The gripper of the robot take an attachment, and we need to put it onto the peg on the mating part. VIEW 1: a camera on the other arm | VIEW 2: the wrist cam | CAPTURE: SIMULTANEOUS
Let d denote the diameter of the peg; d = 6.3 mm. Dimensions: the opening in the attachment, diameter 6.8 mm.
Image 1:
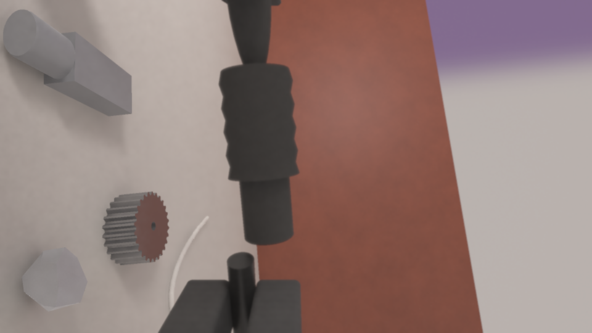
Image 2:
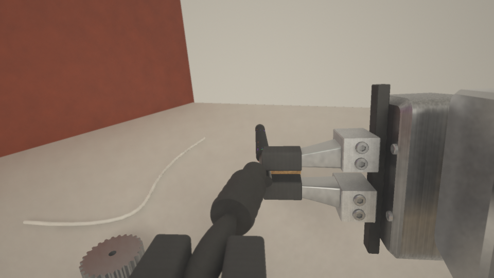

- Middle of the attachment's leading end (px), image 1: (269, 236)
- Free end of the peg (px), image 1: (240, 260)
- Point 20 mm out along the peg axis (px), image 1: (234, 179)
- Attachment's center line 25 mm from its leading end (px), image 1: (260, 134)
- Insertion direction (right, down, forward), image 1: [0.00, 0.94, 0.34]
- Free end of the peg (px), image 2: (266, 181)
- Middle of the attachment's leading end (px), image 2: (254, 172)
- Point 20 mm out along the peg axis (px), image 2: (268, 199)
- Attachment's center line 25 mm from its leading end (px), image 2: (241, 197)
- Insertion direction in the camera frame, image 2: [0.03, -0.22, 0.98]
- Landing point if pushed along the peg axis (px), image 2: (254, 170)
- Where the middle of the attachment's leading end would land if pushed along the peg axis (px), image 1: (269, 245)
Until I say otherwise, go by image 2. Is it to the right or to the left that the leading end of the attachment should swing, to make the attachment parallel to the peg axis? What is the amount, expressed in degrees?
Left, 13 degrees
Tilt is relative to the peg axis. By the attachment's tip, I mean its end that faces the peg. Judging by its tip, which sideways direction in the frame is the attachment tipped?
Right
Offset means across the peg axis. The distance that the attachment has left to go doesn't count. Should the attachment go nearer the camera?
No
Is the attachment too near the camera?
Yes
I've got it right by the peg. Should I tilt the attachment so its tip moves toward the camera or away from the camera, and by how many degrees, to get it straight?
Tip away from the camera, 4°
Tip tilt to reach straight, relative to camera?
4° away from the camera.
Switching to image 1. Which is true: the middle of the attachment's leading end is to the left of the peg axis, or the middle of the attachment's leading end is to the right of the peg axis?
Right
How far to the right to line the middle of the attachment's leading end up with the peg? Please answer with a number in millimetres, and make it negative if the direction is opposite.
-7.1
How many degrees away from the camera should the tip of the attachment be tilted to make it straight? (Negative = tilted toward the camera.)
14°
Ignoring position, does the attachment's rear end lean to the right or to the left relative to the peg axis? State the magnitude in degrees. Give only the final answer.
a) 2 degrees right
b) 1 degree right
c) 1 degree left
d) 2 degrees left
d
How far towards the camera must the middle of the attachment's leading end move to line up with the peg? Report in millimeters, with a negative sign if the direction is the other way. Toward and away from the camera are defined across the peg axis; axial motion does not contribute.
4.8
